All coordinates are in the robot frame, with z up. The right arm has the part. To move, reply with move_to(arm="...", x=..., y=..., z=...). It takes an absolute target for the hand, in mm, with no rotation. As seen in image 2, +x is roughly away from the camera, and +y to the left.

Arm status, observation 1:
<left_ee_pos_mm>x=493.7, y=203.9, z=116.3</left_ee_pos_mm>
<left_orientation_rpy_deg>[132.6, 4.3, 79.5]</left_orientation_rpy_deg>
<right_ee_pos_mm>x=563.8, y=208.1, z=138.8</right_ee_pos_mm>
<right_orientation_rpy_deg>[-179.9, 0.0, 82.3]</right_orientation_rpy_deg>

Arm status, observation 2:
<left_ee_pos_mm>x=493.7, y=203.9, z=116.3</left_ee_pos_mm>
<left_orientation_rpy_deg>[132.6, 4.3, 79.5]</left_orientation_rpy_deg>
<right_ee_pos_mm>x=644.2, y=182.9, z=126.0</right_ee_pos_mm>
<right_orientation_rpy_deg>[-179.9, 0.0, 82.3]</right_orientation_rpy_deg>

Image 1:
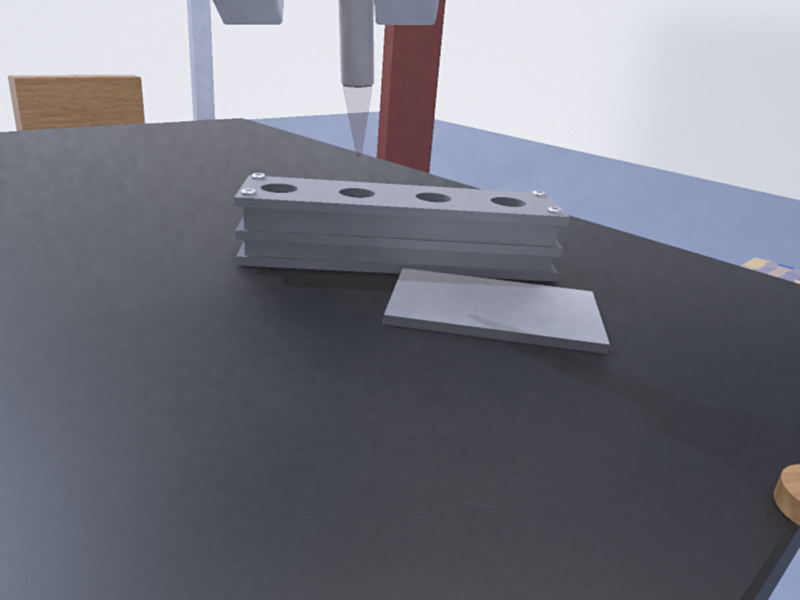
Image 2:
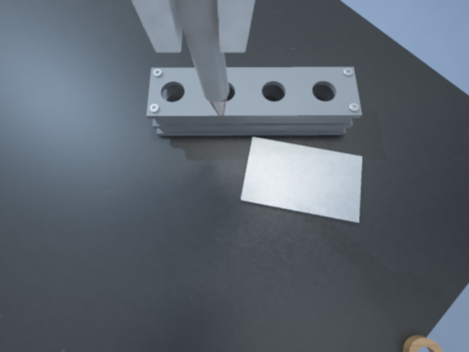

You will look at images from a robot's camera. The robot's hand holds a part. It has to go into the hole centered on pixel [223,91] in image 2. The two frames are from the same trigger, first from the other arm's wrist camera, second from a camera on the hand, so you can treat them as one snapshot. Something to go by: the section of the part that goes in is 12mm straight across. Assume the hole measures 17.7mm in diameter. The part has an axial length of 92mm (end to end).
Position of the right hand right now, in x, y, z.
x=644.2, y=182.9, z=126.0
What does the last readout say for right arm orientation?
[-179.9, 0.0, 82.3]
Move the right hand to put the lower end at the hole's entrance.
move_to(arm="right", x=678.7, y=178.2, z=101.2)
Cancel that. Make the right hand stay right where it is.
move_to(arm="right", x=644.2, y=182.9, z=126.0)
